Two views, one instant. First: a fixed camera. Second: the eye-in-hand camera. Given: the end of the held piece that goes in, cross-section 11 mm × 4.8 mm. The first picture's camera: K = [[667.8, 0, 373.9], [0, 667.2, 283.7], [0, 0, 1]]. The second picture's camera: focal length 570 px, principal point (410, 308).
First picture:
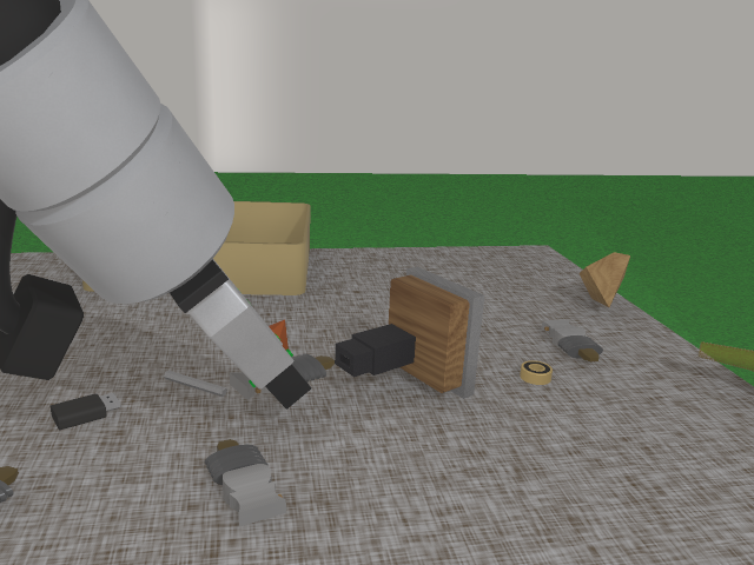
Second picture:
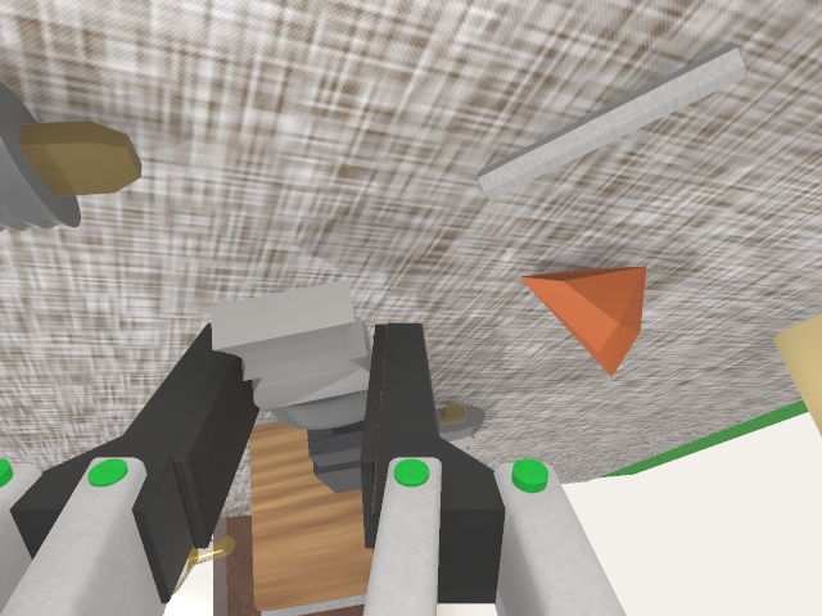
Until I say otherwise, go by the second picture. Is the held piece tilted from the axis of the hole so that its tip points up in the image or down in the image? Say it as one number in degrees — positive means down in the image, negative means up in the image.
0

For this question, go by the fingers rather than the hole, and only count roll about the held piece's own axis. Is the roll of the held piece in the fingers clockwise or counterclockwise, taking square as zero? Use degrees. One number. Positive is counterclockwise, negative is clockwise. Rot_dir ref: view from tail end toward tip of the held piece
+11

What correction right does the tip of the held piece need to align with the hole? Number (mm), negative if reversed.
-1.9

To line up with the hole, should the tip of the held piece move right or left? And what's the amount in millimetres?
1.9 mm left

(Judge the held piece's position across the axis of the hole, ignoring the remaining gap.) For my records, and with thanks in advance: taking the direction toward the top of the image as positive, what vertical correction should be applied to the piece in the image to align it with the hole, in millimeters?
+1.1 mm

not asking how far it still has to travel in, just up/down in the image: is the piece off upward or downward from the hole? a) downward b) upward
a

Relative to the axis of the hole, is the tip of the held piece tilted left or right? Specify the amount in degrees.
1 degree left
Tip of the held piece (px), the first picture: (331, 360)
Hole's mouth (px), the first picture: (344, 360)
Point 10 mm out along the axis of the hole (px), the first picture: (330, 364)
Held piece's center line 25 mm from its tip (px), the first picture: (296, 370)
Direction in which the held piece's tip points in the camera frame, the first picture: [0.80, -0.17, 0.58]
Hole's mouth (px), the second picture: (344, 423)
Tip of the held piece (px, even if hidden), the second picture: (346, 418)
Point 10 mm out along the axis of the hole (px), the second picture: (337, 412)
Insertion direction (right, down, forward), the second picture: [0.07, 0.45, 0.89]
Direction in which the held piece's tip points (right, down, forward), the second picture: [0.06, 0.44, 0.89]
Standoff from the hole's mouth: 8.1 mm
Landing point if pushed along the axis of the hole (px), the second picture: (351, 426)
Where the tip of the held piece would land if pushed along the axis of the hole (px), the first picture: (342, 357)
